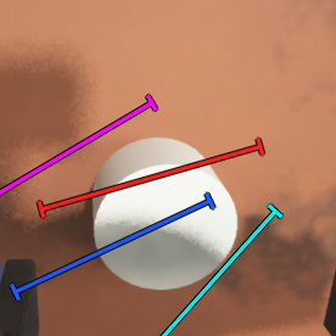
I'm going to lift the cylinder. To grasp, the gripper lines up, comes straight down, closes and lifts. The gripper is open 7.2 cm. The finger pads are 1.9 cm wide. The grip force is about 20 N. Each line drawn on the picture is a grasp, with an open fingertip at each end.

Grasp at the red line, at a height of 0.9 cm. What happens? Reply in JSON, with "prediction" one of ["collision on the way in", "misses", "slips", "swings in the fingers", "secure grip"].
{"prediction": "secure grip"}
